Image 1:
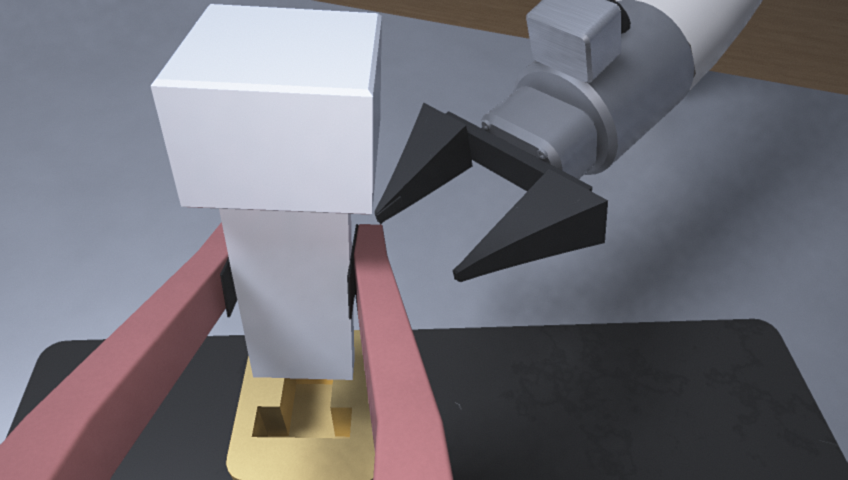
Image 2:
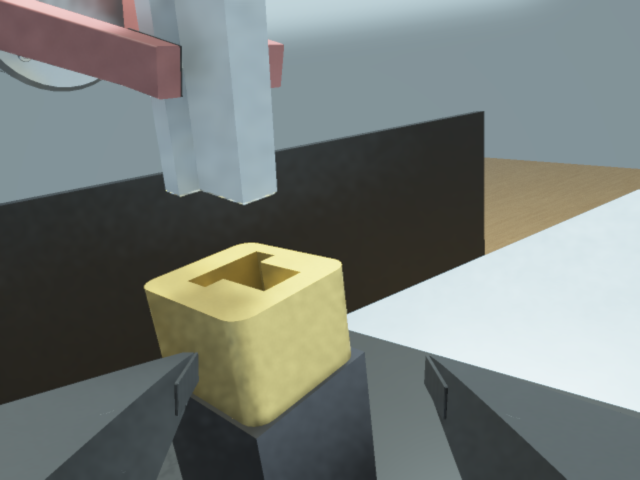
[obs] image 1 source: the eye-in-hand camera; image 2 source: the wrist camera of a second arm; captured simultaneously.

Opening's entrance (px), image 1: (306, 392)
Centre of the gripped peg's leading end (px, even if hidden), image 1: (309, 342)
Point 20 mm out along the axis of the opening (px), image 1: (300, 365)
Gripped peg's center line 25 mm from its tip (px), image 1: (304, 288)
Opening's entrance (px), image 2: (251, 272)
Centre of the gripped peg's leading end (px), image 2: (230, 190)
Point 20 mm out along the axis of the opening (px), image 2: (242, 221)
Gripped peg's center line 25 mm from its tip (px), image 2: (222, 115)
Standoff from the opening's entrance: 33 mm
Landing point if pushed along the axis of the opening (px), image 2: (246, 277)
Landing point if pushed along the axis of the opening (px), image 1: (318, 388)
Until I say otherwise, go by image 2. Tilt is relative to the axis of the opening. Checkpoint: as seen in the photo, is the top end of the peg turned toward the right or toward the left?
right
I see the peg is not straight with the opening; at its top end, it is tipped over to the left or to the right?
It is tipped to the right.
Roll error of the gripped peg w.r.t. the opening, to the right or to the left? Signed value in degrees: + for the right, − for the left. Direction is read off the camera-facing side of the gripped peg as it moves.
0
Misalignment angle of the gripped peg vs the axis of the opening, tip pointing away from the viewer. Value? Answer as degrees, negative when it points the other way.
7
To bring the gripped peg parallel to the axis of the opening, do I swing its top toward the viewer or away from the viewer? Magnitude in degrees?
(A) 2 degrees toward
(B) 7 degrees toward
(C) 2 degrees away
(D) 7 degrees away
D
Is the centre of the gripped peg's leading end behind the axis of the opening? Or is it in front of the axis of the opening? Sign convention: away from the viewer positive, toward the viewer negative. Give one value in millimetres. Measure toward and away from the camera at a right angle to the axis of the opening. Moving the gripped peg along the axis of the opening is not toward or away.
-4
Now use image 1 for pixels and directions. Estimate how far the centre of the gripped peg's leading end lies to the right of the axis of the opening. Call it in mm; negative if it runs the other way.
4
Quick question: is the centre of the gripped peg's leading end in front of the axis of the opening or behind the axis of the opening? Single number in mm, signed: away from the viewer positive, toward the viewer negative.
0
